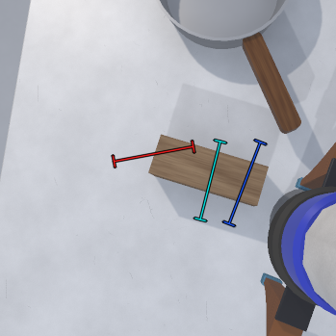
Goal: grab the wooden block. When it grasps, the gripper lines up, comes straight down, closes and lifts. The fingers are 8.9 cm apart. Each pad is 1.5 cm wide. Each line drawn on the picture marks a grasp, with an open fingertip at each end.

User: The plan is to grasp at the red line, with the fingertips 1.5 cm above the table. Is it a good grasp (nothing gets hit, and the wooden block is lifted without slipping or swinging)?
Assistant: No.
